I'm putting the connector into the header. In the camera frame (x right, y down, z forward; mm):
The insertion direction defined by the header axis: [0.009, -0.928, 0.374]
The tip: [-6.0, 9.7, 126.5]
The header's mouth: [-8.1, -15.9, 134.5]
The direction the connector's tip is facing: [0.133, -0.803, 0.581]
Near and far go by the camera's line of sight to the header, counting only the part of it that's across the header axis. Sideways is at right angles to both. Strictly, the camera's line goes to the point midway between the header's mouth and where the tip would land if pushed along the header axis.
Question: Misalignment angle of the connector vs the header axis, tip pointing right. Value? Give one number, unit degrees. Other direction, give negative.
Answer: 8

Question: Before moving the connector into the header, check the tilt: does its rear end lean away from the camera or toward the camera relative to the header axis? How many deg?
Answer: 13° toward

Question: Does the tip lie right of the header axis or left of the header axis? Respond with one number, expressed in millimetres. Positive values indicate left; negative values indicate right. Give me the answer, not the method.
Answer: -2.5

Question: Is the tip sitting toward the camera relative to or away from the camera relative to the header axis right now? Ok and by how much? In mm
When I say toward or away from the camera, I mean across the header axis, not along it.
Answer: 2.0 mm away
